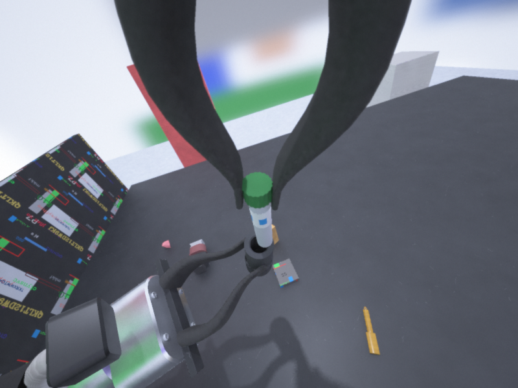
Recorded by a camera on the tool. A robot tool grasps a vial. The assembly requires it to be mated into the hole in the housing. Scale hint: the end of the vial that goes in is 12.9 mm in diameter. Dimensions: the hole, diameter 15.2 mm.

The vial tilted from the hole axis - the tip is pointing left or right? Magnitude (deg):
4.7° right
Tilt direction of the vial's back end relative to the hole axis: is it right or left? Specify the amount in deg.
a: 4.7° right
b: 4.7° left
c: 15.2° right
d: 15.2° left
b
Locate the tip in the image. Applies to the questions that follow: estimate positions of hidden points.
[264, 240]
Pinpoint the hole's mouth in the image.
[259, 243]
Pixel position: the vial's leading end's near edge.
[264, 247]
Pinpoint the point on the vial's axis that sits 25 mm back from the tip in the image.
[263, 227]
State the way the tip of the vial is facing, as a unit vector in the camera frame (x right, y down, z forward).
[0.08, 0.56, 0.82]
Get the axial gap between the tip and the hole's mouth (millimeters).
2
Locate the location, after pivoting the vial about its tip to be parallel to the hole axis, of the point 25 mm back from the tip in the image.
[265, 227]
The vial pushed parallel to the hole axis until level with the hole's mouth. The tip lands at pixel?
[264, 241]
